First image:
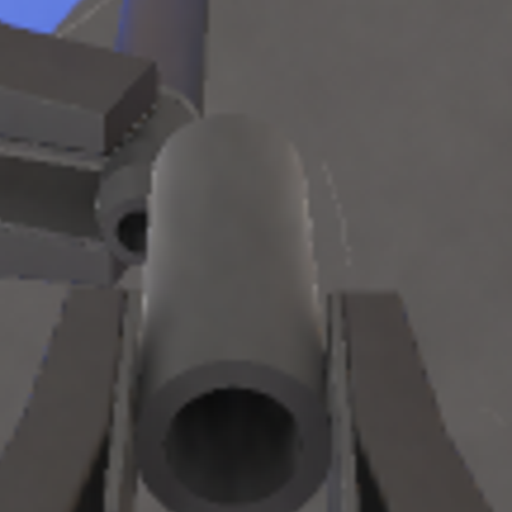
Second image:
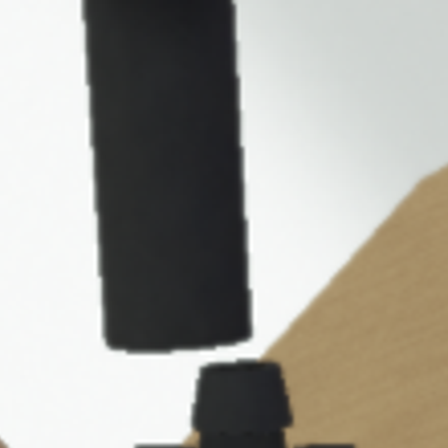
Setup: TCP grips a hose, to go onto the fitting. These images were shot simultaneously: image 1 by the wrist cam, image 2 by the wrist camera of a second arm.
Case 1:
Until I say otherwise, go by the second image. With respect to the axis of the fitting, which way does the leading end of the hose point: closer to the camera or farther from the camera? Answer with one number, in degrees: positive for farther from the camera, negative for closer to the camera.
-1.1
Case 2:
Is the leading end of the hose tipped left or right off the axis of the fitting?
Right
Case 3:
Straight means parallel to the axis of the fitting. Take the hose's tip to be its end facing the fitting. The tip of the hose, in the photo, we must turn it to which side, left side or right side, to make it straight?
left
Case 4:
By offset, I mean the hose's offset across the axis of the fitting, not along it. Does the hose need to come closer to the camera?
Yes.
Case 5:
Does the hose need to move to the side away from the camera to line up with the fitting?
No
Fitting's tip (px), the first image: [141, 232]
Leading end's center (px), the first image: [227, 182]
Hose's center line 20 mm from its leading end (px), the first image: [230, 278]
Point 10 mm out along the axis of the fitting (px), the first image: [135, 282]
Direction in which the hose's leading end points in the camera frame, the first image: [0.01, -0.37, 0.93]
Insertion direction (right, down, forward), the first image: [0.03, -0.40, 0.92]
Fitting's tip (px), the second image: [239, 365]
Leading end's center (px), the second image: [179, 343]
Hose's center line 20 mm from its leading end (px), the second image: [166, 142]
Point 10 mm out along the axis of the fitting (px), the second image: [236, 260]
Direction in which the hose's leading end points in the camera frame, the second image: [0.06, 1.00, 0.07]
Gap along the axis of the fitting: 1.0 mm
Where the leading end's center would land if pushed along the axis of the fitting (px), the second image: [179, 352]
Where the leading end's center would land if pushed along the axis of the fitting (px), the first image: [228, 177]
